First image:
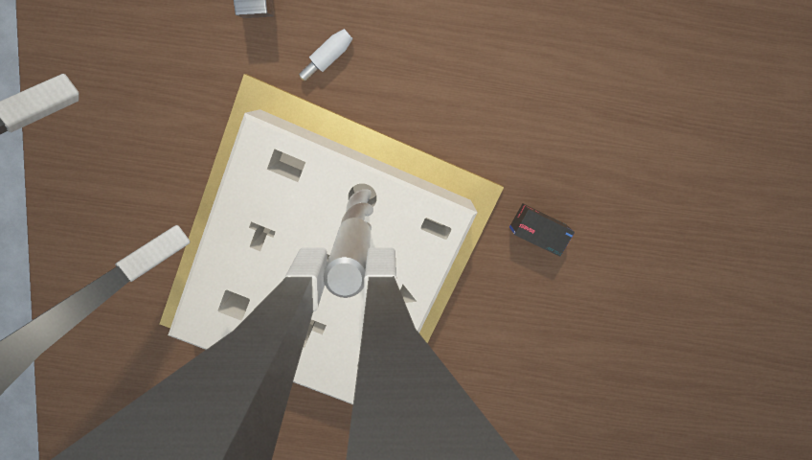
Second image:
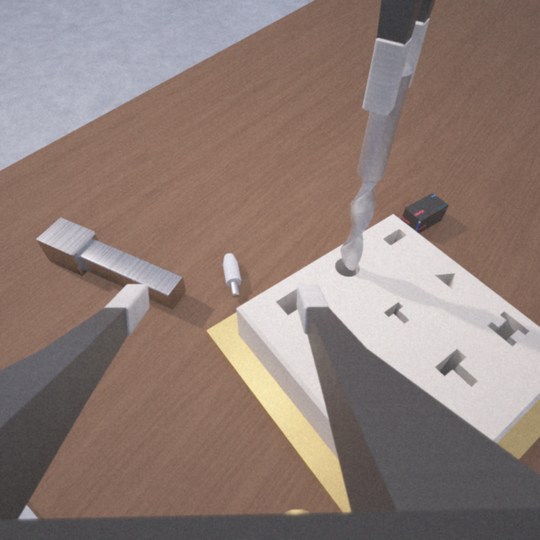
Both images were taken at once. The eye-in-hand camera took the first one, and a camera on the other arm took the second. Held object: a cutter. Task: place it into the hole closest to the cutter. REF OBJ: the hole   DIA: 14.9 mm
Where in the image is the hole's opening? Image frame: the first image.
[362, 197]

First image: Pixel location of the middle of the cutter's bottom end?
[362, 199]

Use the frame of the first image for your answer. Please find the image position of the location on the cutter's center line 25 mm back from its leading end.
[359, 210]

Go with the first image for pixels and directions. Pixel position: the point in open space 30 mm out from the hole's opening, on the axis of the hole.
[357, 211]

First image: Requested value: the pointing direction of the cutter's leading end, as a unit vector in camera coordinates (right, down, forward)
[-0.03, -0.26, 0.97]

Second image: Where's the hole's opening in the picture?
[347, 267]

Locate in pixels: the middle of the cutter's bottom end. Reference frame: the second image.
[348, 262]

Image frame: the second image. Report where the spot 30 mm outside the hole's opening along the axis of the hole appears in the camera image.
[356, 232]

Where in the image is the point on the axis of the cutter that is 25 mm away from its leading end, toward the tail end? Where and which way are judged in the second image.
[355, 232]

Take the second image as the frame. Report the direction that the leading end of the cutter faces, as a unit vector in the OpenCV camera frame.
[-0.02, 0.64, 0.77]

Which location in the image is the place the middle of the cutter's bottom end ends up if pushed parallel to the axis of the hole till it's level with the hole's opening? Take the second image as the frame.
[347, 266]

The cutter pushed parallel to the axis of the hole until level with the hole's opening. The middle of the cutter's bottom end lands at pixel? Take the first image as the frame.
[362, 197]

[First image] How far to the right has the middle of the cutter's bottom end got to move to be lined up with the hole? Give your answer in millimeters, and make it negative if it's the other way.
-0.1

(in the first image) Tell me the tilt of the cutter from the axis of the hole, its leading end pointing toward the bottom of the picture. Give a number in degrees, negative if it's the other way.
1
